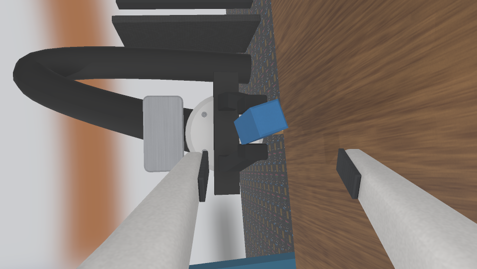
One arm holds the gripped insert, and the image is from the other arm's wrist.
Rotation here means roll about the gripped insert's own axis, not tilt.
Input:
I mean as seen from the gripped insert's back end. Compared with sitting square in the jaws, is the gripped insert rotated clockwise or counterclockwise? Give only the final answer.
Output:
clockwise
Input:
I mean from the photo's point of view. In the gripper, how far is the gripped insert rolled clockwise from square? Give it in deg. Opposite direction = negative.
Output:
-18
